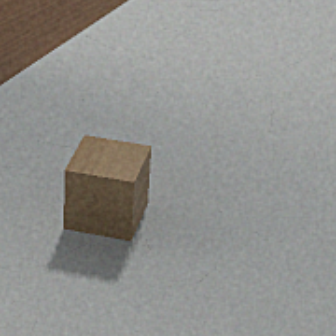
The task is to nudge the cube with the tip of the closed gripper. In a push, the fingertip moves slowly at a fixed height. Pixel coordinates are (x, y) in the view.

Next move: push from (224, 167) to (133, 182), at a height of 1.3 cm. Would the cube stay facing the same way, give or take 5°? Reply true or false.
false
